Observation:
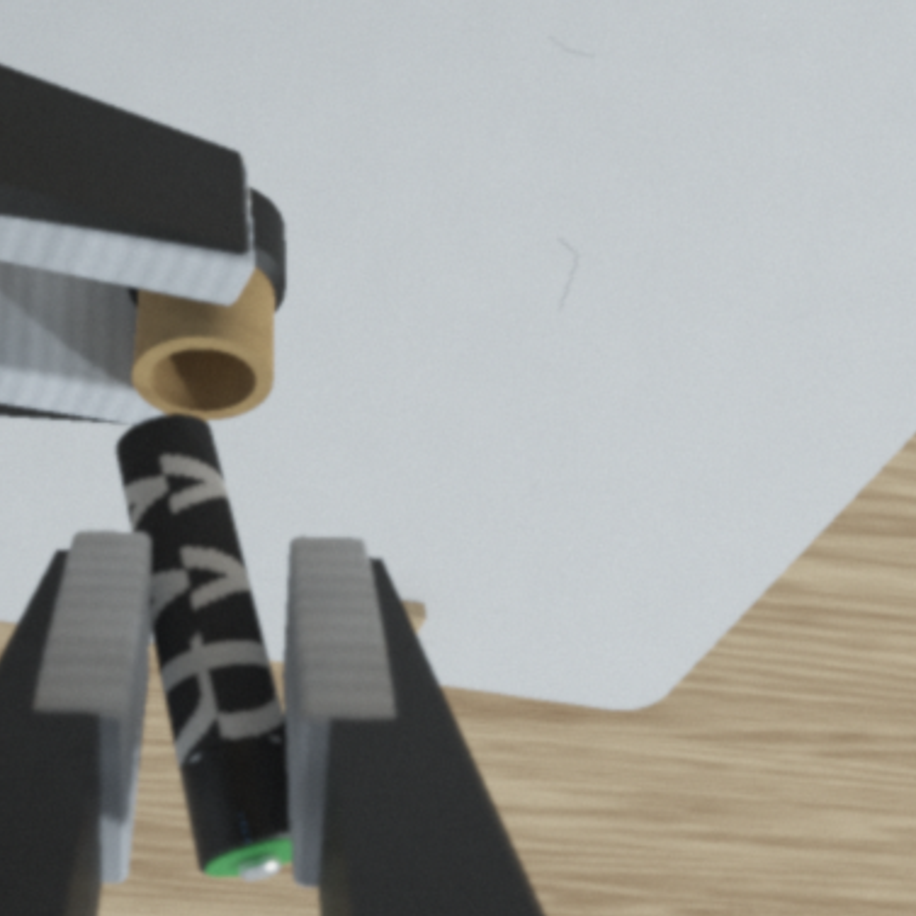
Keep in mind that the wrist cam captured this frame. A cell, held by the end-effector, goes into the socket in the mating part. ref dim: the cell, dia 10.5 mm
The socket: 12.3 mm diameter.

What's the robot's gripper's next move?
Tilt the cell's tail end 14° left, pivoting on its leading end. Shift the cell 4 mm right and 5 mm to the far side. Then slide it straight in.
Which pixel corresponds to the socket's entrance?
[203, 380]
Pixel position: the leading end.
[163, 438]
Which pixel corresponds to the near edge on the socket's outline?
[205, 348]
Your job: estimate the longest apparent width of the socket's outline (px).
107
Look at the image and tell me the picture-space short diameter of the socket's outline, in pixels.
63
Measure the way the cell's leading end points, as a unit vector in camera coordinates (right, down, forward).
[-0.22, -0.80, 0.55]
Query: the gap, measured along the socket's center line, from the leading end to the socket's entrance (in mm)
12
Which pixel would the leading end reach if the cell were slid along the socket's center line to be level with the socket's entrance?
[168, 351]
